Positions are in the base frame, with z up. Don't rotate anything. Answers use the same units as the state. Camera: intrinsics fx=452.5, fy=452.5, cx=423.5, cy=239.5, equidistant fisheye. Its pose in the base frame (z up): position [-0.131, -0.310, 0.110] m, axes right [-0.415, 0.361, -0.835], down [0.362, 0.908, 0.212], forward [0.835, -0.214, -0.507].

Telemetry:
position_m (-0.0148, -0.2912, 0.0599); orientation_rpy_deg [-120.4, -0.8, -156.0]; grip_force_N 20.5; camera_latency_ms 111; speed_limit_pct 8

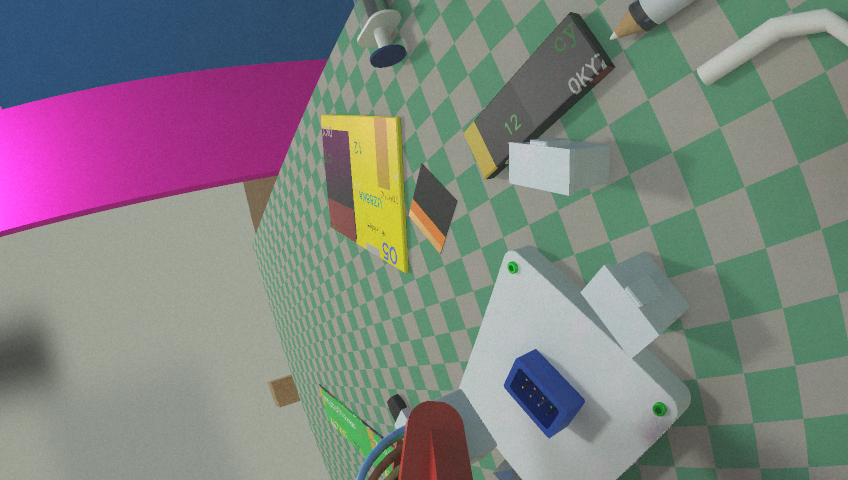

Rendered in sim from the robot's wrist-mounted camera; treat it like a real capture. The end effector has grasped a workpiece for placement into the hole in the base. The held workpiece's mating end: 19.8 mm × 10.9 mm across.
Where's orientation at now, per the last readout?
[-120.4, -0.8, -156.0]

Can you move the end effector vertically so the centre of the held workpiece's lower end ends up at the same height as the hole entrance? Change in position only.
(0.0000, 0.0000, -0.0260)

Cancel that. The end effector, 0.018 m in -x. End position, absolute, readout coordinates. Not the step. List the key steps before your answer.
Now at (-0.0148, -0.2912, 0.0599)
Move by (-0.0180, 0.0000, 0.0000)
x: -0.0148 - 0.0180 = -0.0328
y: -0.2912 + 0.0000 = -0.2912
z: 0.0599 + 0.0000 = 0.0599
Answer: (-0.0328, -0.2912, 0.0599)
